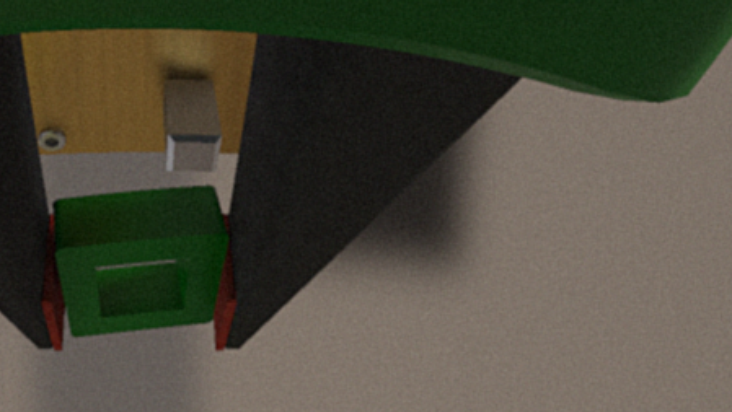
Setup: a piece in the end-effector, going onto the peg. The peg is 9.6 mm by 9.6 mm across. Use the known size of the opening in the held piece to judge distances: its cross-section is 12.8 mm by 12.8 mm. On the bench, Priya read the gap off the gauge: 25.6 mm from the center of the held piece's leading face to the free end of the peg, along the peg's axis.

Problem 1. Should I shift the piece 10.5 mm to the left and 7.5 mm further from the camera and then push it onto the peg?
No. That move goes the wrong way. Swing the piece's rear end 6 degrees to the left, pivoting on its leading end. Shift the piece 10.5 mm to the right and 7.5 mm further from the camera. Then guide it straight on.
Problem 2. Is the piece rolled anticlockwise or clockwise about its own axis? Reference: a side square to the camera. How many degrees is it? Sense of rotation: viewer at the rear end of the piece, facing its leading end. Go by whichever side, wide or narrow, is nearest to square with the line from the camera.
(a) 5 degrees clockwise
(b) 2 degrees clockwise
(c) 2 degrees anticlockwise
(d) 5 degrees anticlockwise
a
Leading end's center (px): [134, 240]
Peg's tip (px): [193, 157]
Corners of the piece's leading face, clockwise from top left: [51, 198], [216, 183], [202, 276], [67, 290]
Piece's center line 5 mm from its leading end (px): [139, 266]
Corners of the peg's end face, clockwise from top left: [174, 142], [215, 143], [211, 171], [172, 171]
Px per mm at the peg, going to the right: 5.4
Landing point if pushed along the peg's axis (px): [133, 130]
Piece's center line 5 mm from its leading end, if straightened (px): [135, 266]
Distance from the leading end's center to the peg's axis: 12.9 mm
